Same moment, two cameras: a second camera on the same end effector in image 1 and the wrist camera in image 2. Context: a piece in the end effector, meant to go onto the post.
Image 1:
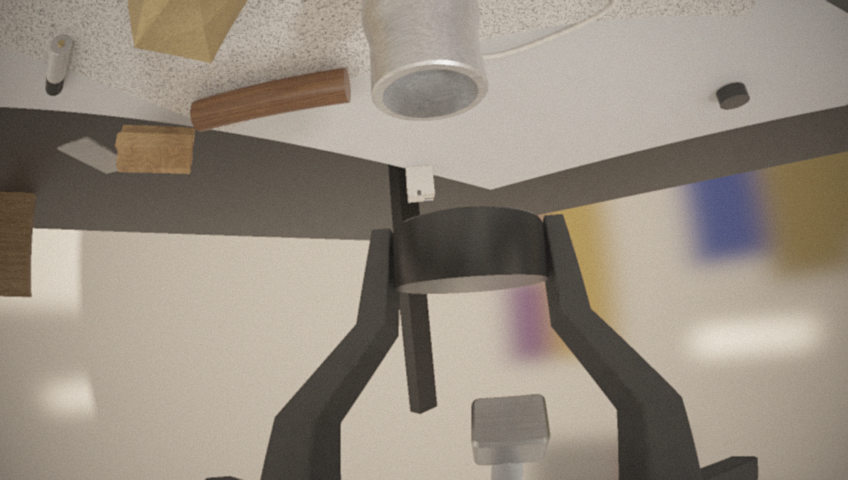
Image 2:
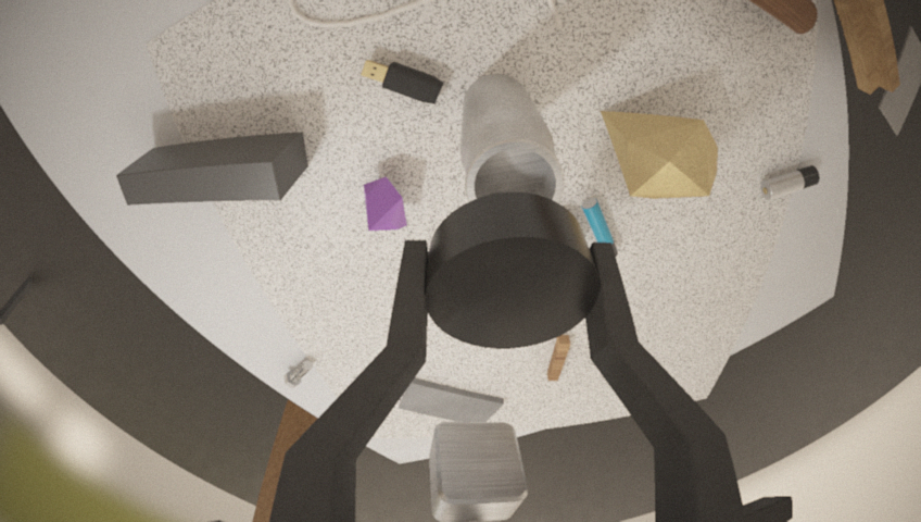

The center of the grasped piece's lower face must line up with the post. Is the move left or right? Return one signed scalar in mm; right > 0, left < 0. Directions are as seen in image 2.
5

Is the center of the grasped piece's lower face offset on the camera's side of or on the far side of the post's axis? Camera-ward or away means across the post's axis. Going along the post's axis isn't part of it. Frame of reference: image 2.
Camera's side

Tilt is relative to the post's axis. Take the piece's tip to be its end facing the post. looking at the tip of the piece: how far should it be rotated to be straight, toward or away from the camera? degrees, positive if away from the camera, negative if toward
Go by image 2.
+7°

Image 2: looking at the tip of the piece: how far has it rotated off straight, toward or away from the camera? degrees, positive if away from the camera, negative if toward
-7°
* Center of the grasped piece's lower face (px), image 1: [467, 230]
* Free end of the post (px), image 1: [430, 96]
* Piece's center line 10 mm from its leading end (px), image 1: [470, 272]
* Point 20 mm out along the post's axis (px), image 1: [438, 167]
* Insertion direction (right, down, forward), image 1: [-0.09, -0.99, 0.12]
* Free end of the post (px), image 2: [515, 187]
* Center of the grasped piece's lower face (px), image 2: [507, 255]
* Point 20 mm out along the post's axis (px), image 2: [522, 222]
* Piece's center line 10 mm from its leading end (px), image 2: [512, 290]
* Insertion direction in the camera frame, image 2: [0.02, -0.62, 0.78]
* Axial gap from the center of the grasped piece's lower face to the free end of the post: 36 mm
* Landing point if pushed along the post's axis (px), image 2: [498, 182]
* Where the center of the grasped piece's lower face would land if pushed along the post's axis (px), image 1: [450, 95]
